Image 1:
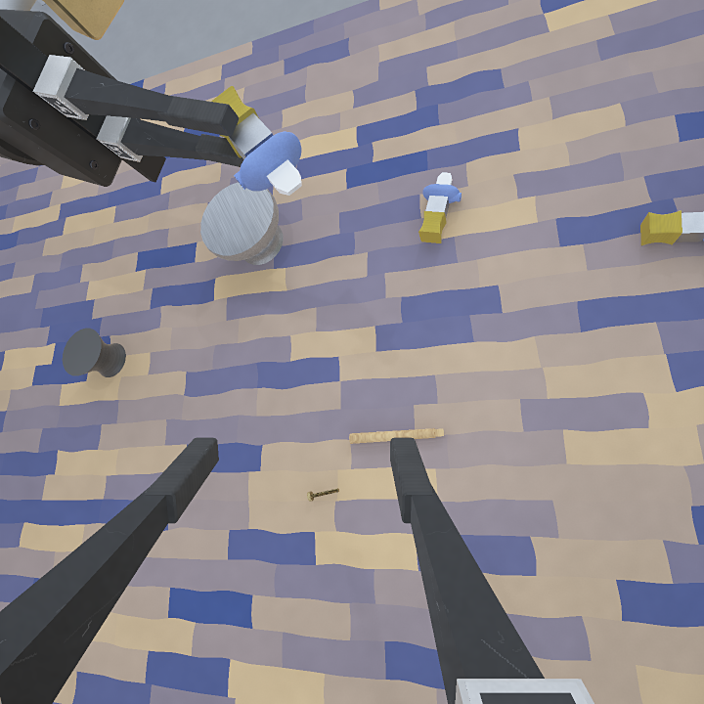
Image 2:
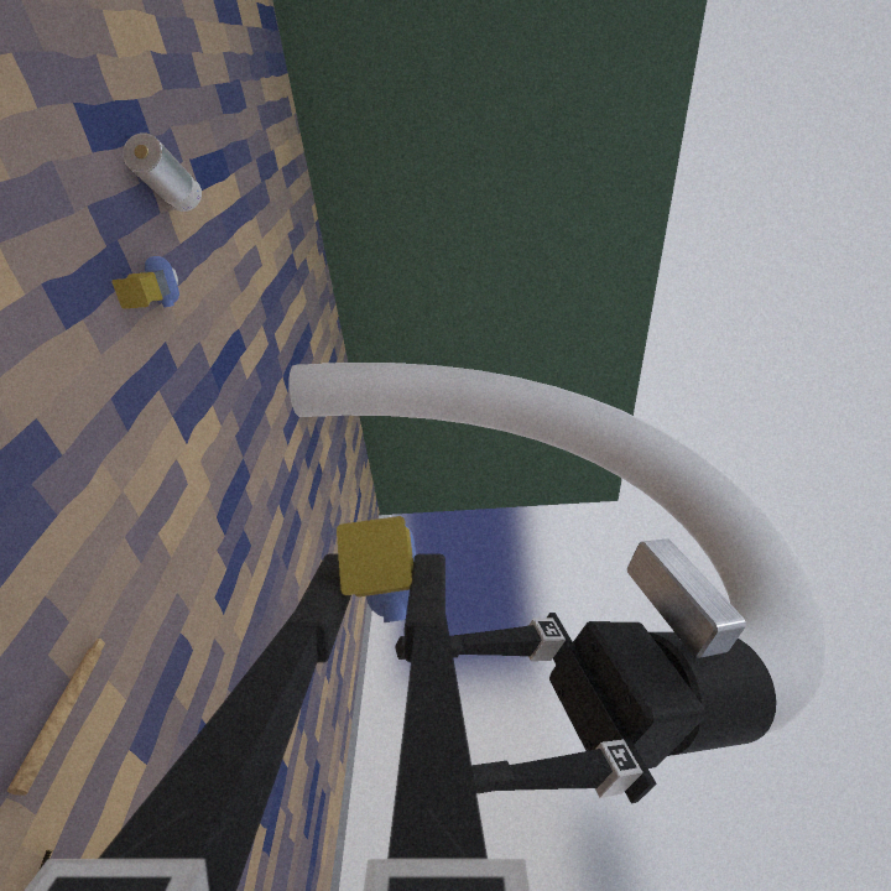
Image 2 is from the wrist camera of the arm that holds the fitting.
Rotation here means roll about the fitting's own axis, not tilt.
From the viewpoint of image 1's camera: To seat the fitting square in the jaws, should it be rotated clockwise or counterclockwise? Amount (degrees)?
Counterclockwise, 8°
